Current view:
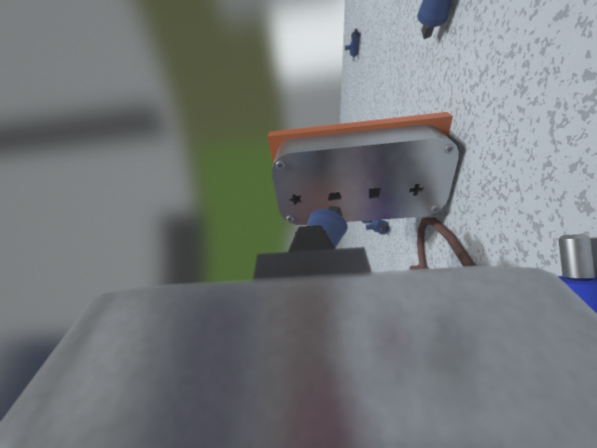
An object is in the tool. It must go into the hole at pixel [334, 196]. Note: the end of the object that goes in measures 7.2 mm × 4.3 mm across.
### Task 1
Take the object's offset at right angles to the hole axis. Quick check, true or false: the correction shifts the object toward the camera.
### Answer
False

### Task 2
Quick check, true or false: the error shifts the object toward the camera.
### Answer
True

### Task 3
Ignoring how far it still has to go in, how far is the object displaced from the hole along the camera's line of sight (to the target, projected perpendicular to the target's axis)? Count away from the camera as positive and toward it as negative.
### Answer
-10.4 mm

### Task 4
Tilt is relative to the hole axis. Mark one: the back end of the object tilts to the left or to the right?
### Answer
left

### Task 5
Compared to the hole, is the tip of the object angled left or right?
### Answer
Right.
